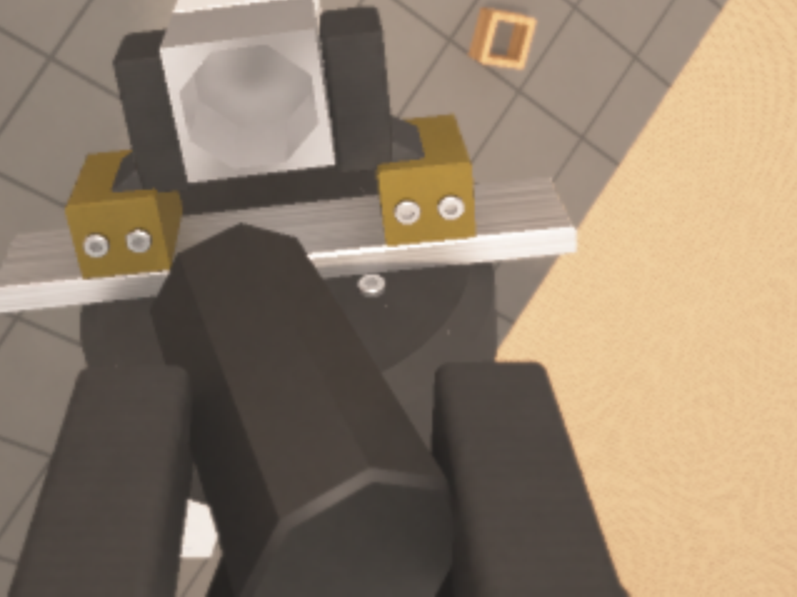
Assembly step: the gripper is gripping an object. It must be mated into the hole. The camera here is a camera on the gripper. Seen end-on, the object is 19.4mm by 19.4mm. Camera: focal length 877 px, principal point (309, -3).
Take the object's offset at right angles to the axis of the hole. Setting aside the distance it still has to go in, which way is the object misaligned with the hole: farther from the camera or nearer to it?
Farther
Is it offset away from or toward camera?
Away
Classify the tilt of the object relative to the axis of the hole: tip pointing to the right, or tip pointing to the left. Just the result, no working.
Left
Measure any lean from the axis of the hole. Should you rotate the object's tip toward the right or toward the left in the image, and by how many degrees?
Toward the right, 19°
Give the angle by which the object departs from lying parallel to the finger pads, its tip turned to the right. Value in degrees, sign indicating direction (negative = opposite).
-20
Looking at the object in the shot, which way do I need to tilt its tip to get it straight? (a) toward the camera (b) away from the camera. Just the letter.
a
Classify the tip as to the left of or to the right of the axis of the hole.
Right
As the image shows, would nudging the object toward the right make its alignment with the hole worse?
Yes
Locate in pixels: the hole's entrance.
(249, 108)
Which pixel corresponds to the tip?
(233, 294)
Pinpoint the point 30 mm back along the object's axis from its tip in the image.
(321, 488)
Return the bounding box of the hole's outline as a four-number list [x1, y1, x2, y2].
[180, 45, 317, 167]
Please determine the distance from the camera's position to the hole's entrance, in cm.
14.9 cm
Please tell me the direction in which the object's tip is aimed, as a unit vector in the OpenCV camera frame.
[-0.35, -0.30, 0.89]
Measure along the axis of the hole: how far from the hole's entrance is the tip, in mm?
43.8 mm
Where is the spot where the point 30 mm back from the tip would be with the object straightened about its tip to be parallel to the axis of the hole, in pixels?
(210, 514)
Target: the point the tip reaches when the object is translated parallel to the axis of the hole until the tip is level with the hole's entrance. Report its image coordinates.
(252, 123)
